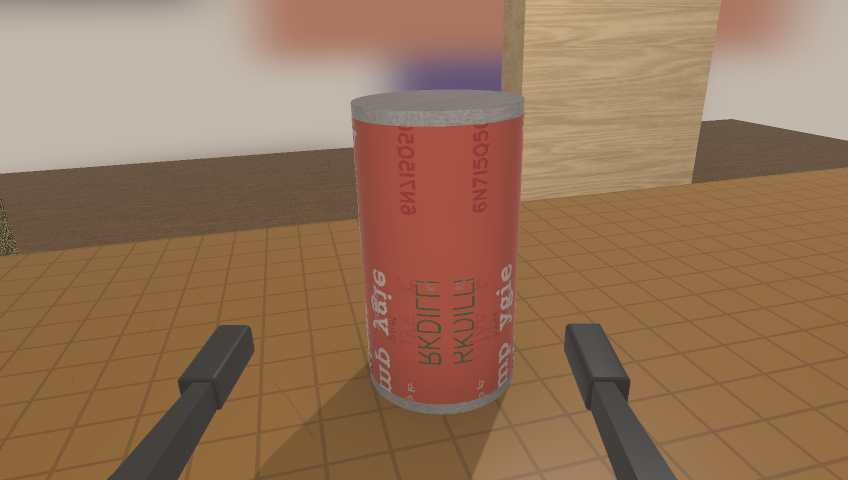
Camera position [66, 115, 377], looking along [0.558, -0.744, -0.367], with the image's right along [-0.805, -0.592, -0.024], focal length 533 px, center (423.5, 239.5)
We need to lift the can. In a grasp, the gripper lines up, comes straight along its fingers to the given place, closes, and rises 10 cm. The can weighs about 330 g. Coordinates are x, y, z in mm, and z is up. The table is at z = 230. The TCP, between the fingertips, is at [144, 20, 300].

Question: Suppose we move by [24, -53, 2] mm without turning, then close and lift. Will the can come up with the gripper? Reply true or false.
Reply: false
